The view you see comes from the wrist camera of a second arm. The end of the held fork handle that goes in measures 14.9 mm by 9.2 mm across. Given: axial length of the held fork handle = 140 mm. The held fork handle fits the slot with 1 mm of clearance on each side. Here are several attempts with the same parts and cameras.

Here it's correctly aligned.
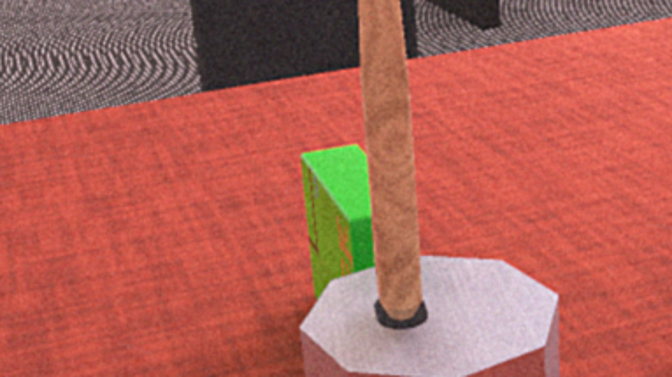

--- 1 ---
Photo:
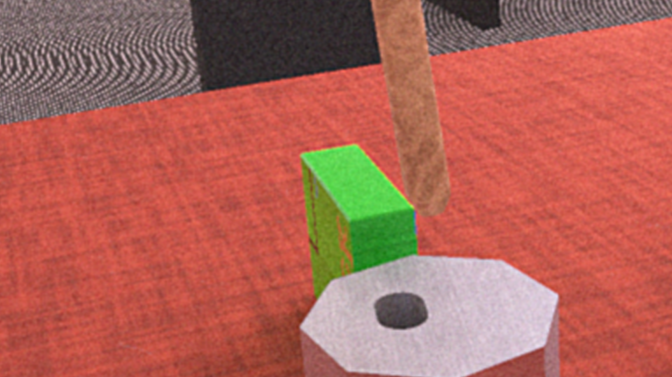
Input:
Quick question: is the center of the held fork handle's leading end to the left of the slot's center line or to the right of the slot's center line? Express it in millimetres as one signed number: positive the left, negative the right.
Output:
-7.8

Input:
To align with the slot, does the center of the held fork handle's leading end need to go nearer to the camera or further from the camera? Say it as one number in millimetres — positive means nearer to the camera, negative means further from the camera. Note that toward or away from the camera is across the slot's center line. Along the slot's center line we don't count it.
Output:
+5.6

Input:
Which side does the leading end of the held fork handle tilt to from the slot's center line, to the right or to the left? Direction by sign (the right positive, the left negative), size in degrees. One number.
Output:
+6

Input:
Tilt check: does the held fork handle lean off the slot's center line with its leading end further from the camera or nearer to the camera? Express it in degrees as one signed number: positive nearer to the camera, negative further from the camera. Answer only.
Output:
+4
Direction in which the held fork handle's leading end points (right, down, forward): [0.16, 0.94, 0.30]

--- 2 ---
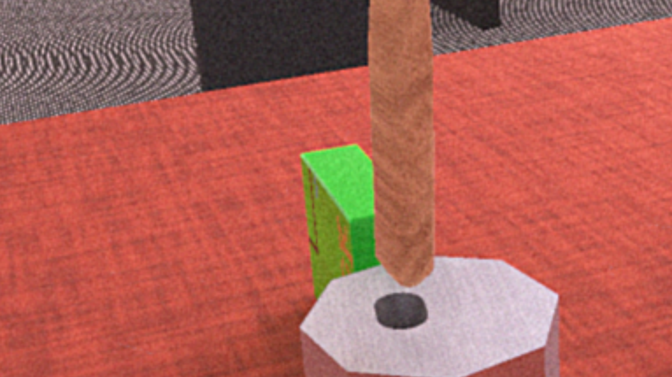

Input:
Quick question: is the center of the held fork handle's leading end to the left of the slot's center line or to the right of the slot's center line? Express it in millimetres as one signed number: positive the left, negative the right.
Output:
-1.4

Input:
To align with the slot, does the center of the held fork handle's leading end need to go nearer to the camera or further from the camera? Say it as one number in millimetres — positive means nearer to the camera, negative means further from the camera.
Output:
-4.7

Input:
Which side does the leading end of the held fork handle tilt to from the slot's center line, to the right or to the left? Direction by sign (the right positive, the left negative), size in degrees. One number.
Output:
-2

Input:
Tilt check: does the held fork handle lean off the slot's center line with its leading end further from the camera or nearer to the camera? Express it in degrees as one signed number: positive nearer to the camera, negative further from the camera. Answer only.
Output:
-11
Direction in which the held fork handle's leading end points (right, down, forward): [0.01, 0.84, 0.54]

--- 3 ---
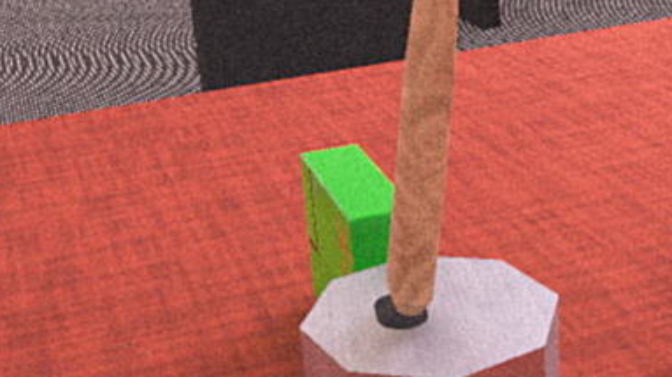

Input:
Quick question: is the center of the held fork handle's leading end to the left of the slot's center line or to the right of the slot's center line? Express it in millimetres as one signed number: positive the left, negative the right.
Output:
-1.6

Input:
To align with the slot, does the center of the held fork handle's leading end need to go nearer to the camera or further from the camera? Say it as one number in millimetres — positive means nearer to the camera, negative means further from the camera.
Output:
+0.3

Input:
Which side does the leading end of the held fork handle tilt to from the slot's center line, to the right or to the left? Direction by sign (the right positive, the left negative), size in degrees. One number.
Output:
-8

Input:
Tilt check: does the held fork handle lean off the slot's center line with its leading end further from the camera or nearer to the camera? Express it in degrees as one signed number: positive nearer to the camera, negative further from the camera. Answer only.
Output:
+1
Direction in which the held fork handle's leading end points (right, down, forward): [-0.09, 0.93, 0.35]

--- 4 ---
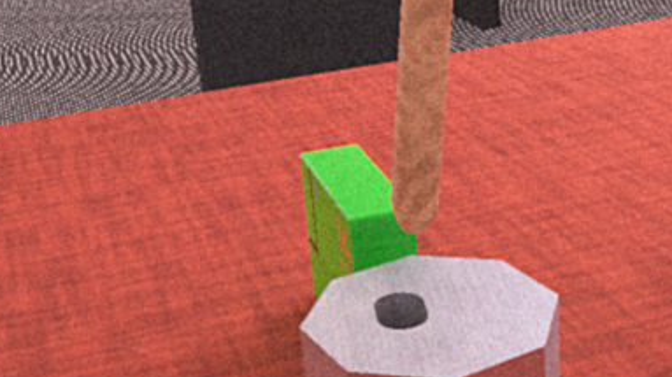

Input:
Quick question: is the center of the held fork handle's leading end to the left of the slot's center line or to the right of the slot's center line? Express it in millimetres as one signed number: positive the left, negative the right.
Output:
-3.7

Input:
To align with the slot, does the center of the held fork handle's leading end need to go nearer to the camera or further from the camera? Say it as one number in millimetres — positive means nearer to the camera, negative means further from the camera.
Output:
+0.6

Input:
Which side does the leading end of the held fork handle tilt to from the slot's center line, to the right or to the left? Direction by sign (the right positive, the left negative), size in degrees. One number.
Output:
-7

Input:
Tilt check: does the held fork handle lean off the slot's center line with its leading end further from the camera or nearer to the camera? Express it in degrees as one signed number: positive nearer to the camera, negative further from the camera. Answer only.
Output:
+1
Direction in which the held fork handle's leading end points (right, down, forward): [-0.06, 0.94, 0.34]

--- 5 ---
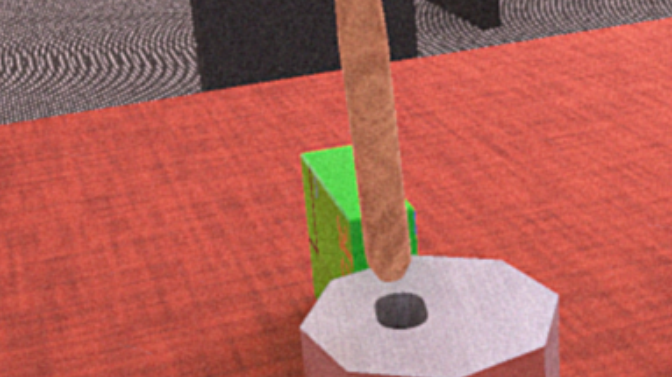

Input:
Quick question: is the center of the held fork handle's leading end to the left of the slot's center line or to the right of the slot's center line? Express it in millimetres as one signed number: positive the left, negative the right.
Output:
+1.7

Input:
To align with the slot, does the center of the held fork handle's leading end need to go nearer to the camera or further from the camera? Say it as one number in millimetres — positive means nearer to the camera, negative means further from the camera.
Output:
-1.6

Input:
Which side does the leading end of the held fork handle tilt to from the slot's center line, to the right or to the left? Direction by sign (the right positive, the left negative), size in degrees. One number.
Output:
+2

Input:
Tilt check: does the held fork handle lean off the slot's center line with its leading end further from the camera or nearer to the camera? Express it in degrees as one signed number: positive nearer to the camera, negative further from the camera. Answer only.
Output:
0
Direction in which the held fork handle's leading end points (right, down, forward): [0.09, 0.92, 0.37]

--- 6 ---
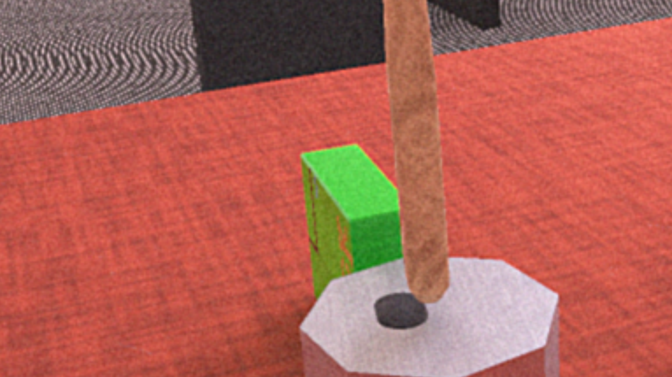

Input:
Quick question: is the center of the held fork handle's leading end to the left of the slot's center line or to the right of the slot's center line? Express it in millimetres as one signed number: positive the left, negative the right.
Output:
-6.3

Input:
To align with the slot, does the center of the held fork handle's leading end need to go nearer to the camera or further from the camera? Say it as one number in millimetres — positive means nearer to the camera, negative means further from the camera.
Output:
+0.8

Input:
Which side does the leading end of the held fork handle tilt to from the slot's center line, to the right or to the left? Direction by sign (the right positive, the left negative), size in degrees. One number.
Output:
+1

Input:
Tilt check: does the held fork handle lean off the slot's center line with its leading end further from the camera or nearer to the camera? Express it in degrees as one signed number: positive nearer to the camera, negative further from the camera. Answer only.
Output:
-6
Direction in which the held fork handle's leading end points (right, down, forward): [0.07, 0.88, 0.47]

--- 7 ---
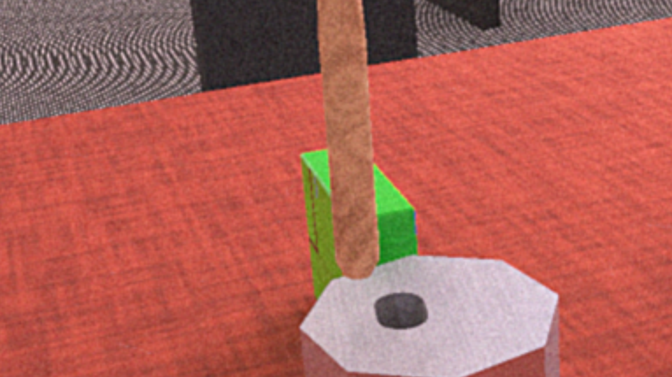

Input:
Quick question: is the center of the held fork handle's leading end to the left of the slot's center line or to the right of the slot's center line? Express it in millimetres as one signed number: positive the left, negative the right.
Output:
+8.5

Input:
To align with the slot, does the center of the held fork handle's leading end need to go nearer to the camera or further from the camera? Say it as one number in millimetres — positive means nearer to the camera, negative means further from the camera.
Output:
-0.9

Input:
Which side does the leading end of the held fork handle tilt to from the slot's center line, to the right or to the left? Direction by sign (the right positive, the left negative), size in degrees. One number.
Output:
-1

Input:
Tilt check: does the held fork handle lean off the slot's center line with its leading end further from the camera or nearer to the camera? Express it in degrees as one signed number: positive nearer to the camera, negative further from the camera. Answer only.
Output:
+4
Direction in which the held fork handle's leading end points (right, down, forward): [0.05, 0.95, 0.30]
